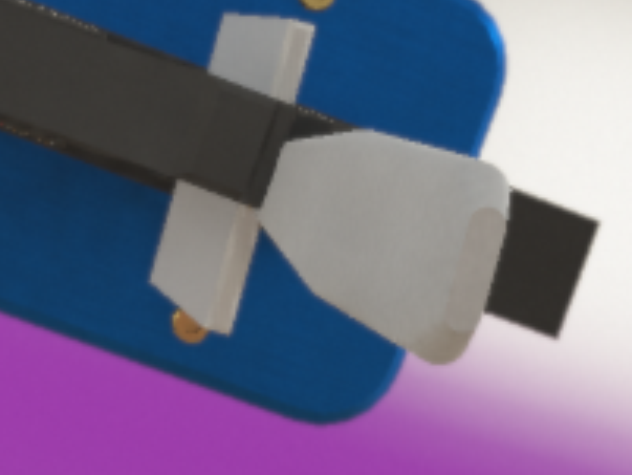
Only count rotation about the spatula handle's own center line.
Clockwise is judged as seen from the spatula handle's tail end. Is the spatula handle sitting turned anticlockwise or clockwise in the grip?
Clockwise

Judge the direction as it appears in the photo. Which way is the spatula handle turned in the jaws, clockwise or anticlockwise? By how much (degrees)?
Anticlockwise, 5°

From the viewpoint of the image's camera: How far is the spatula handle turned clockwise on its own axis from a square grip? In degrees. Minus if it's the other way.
-5
